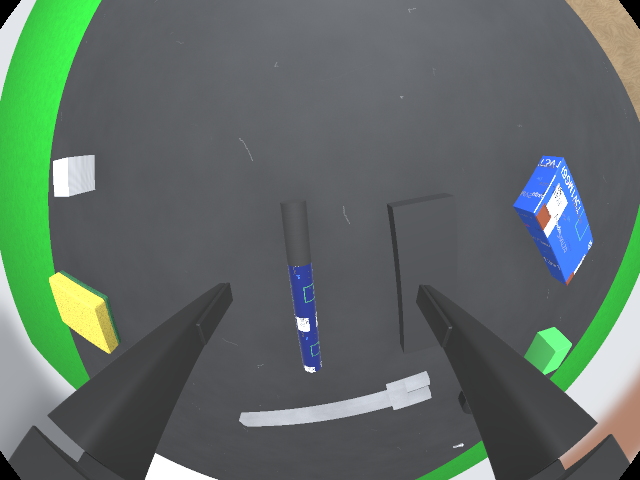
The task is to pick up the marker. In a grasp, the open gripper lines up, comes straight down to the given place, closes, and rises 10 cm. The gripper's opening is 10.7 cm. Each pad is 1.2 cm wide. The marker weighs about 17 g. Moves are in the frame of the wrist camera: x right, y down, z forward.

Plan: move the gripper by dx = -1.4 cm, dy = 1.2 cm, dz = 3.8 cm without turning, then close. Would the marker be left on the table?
No.

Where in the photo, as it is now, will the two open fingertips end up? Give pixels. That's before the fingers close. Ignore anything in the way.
(233, 295) and (378, 298)
